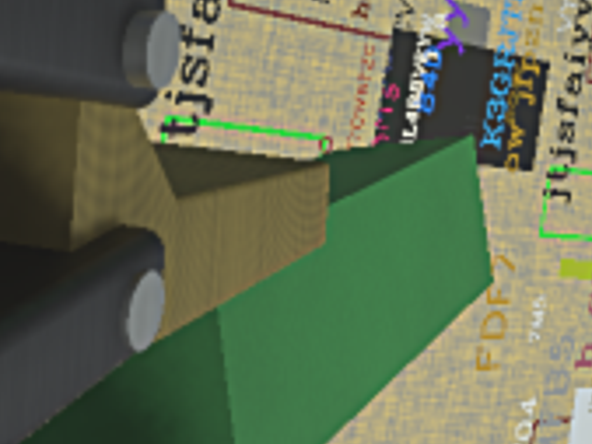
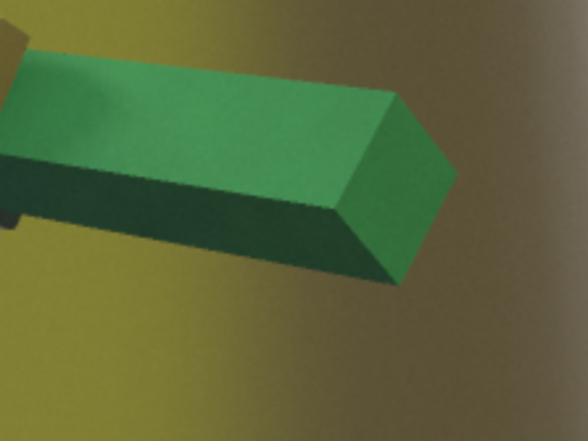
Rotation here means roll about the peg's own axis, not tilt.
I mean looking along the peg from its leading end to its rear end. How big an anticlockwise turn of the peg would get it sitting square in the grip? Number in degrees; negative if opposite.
12
